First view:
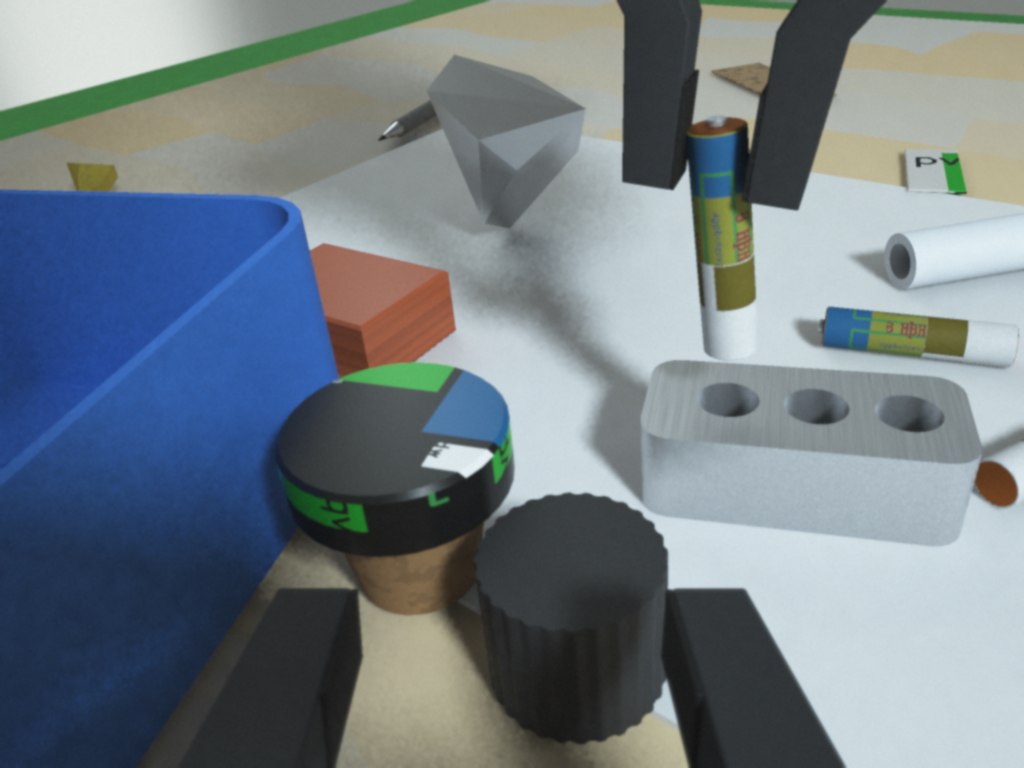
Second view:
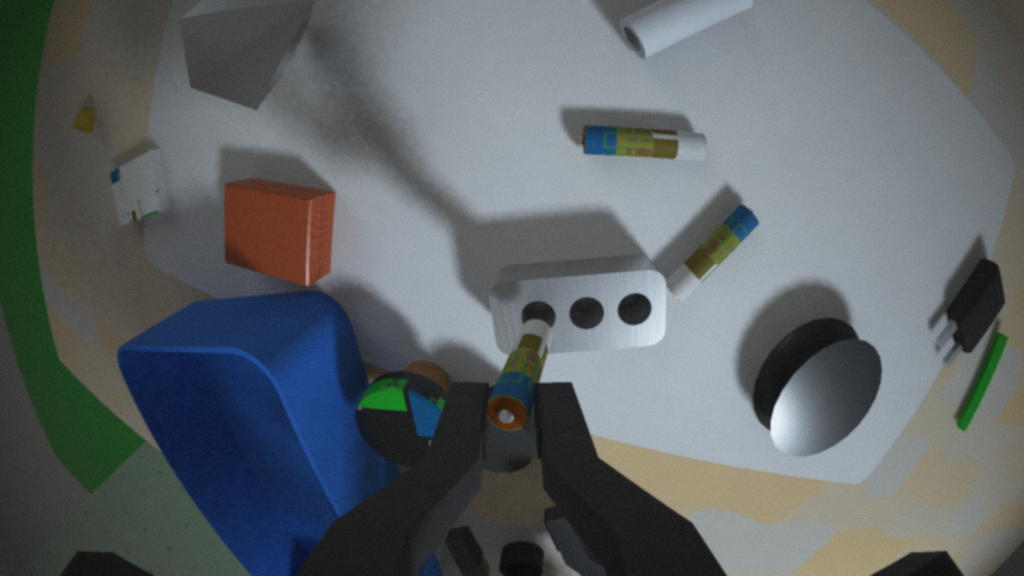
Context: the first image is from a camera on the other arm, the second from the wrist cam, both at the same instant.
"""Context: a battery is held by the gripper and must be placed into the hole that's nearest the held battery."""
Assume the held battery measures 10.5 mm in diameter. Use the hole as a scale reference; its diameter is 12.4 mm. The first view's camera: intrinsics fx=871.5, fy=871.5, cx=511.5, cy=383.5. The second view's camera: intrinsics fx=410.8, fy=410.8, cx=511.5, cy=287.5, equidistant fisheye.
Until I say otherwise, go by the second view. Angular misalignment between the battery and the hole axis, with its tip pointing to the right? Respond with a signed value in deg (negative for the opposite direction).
6

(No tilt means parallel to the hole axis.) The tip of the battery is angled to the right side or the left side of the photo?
It is angled to the right side.

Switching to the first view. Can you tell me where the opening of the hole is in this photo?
[727, 399]

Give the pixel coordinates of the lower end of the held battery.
[730, 348]

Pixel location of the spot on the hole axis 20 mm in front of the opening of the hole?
[733, 313]

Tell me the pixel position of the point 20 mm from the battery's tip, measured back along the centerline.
[724, 254]

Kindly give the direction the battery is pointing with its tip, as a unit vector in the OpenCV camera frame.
[0.18, 0.85, 0.50]

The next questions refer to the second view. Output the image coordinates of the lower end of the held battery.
[536, 333]

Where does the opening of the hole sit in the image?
[538, 317]

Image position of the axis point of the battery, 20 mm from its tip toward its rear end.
[525, 363]

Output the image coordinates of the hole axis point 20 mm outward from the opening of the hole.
[535, 343]

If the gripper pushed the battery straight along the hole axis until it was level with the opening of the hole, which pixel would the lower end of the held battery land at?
[538, 317]

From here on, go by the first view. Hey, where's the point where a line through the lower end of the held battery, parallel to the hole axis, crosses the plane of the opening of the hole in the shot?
[727, 400]
